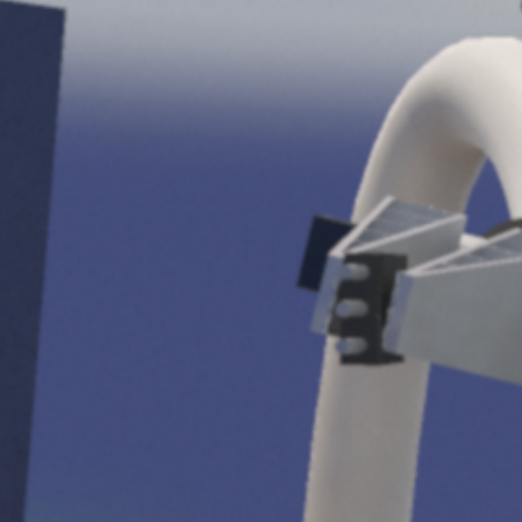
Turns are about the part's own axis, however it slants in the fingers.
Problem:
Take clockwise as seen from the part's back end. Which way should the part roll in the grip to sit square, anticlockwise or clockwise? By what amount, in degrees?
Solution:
anticlockwise, 13°

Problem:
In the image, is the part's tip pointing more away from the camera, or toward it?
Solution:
toward

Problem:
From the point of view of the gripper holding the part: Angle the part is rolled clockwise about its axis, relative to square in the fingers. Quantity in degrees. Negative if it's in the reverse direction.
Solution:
+13

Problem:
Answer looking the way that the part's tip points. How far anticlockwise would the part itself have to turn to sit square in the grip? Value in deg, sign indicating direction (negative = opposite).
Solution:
+13

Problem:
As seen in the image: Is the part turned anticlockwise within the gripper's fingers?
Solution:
yes
